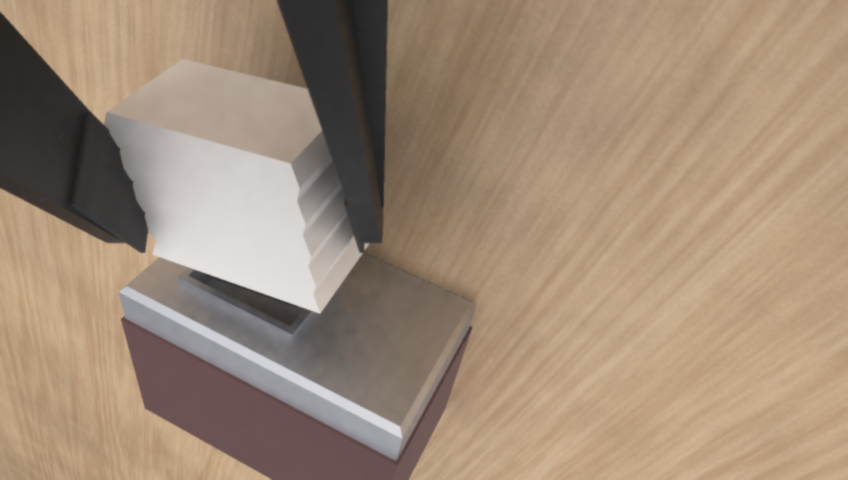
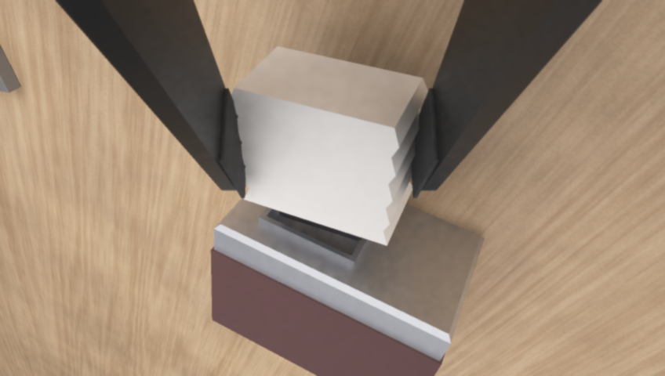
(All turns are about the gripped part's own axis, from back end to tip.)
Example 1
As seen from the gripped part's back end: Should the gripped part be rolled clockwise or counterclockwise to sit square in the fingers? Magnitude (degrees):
Counterclockwise, 23 degrees
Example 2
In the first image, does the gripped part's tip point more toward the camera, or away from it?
Away
